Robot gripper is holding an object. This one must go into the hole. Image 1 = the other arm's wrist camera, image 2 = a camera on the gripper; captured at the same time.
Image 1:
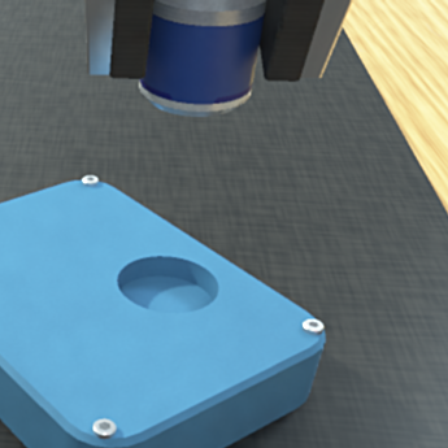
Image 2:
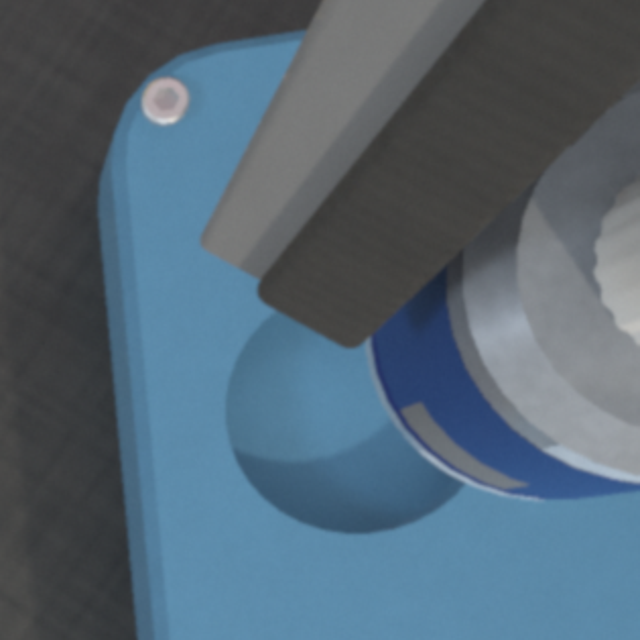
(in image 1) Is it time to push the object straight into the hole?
Yes. It's lined up and straight, so slide it straight in.
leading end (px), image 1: [193, 97]
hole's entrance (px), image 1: [167, 283]
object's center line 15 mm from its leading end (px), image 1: [202, 23]
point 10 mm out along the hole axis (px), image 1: [172, 248]
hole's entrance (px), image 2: [358, 407]
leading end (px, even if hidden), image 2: [538, 330]
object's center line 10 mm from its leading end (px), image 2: [605, 302]
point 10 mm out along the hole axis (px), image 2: [386, 395]
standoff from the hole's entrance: 46.3 mm
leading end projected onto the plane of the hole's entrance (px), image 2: [358, 408]
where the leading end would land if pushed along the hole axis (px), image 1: [167, 283]
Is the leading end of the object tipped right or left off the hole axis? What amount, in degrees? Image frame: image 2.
left, 1°
